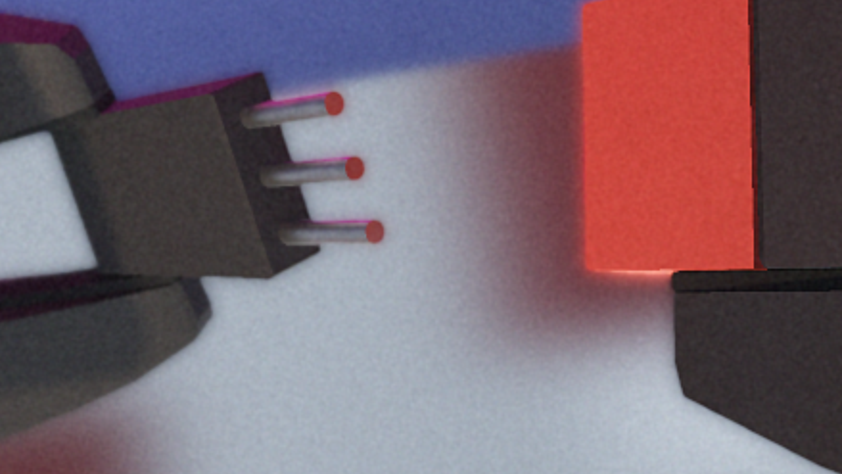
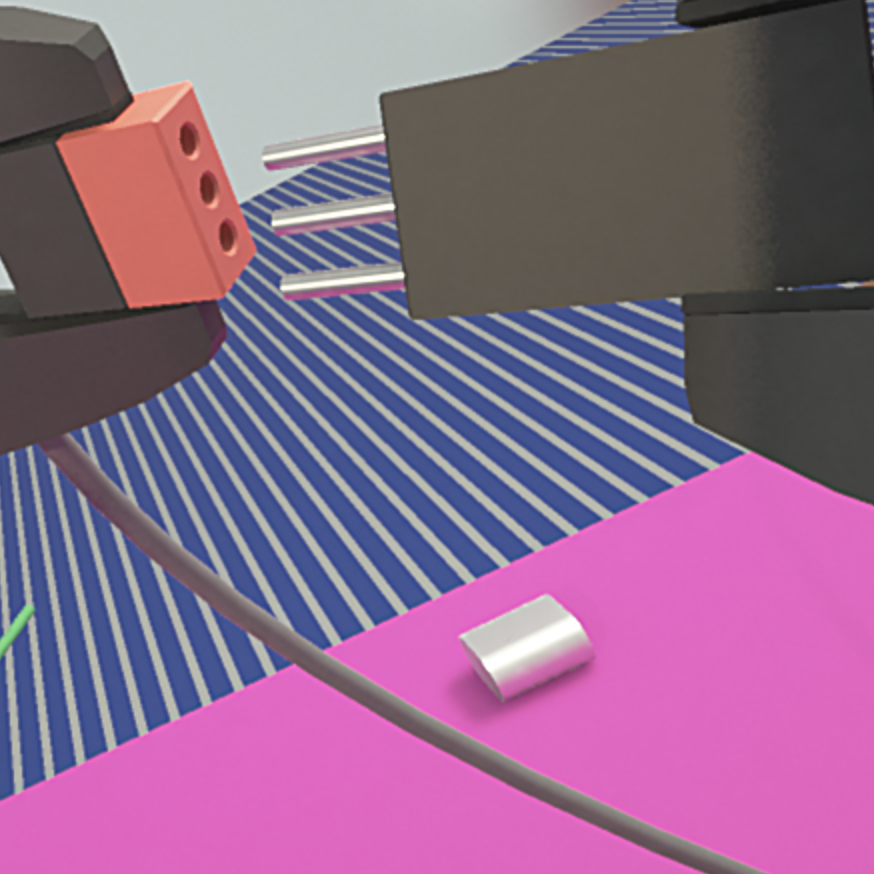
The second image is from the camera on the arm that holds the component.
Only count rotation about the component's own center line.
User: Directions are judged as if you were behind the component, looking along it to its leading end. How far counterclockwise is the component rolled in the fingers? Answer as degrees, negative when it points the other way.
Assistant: 10
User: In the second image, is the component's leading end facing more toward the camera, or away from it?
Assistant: Away
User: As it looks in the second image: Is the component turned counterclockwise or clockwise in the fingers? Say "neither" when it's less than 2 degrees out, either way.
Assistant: Counterclockwise
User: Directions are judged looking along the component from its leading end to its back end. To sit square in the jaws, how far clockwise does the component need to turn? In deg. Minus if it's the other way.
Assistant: -10
